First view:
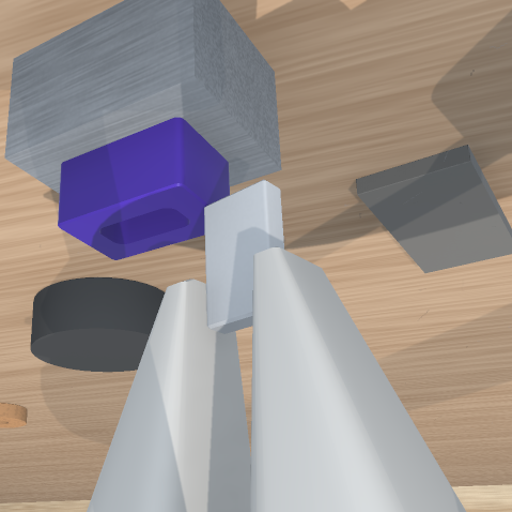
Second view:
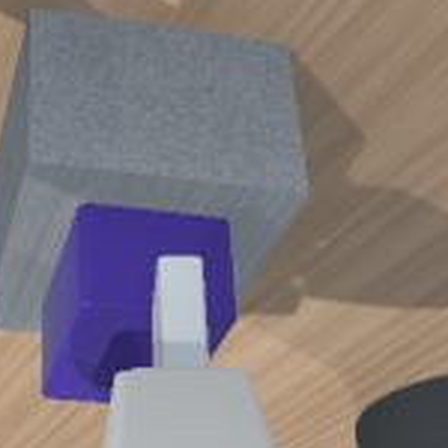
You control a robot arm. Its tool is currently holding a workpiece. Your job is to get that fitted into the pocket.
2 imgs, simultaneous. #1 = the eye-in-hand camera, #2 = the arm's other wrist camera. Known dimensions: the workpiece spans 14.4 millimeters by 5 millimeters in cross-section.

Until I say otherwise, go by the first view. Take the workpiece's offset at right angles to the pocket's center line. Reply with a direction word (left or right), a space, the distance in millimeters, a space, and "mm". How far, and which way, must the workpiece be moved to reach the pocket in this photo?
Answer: left 18.7 mm
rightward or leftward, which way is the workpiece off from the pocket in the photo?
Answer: rightward
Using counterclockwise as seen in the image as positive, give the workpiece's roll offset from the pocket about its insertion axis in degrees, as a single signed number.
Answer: 12
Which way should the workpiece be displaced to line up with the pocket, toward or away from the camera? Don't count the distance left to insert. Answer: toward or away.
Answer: away
